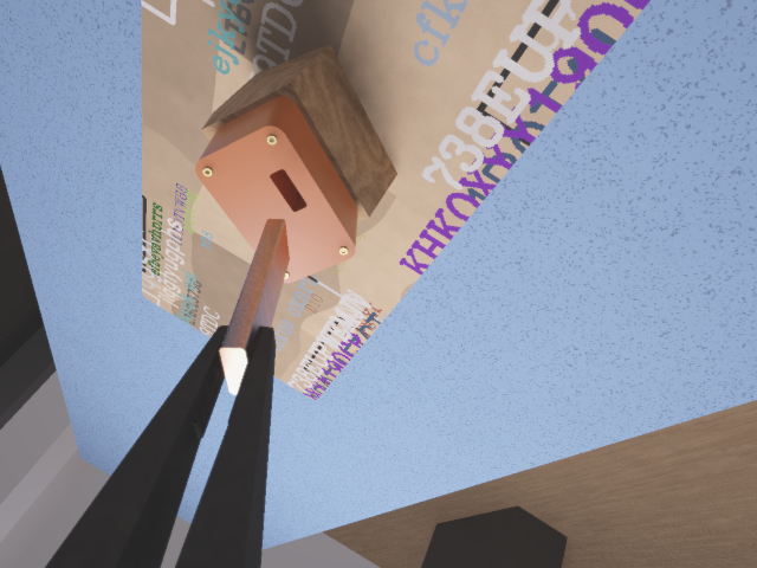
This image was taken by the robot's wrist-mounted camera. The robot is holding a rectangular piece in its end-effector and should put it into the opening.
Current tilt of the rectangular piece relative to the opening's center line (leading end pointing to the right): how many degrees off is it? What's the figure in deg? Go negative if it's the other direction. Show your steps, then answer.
Leading end at [278, 240]
50 mm back along its center line: [248, 334]
If it were straight, that would be at [253, 332]
The difference has a component of 4.1 px to the left
At about 3.38 px/mm, that's 4.1 / 3.38 = 1.2 mm
Its rear end leans asin(1.2 / 50) = 1° that way, so its leading end points to the right
Answer: 1
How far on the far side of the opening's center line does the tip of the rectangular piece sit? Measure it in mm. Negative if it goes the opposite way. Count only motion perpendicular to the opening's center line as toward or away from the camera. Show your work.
Leading end at [278, 240], opening at [288, 191]
Gap along the axis ≈ 30.0 mm
Pushed straight in, it lands at [289, 201]
Its miss has a component of 9.4 px further from the camera
Scale that way ≈ 2.1 px/mm
Offset = 9.4 / 2.1 = 4.5 mm
Answer: 4.5
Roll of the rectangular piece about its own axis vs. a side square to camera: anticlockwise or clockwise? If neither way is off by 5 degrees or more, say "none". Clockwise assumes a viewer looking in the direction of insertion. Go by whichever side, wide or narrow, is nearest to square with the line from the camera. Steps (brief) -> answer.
Across its leading end, its midline runs from [269, 240] to [287, 241]
Square to the camera, that would run from [269, 237] to [287, 243]
So it's rolled about 20° anticlockwise
Answer: anticlockwise
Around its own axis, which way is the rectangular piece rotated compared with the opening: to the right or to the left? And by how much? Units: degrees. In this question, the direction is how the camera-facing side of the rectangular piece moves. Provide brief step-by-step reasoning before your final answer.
Across its leading end, its midline runs from [269, 240] to [287, 241]
Matched to the opening, that would run from [270, 243] to [286, 237]
So it's rolled about 27° to the right
Answer: right, 27 degrees
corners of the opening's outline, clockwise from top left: [268, 175], [283, 168], [308, 206], [293, 212]
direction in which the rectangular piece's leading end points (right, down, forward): [0.04, -0.62, 0.78]
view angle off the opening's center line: 30 degrees
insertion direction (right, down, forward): [0.01, -0.60, 0.80]
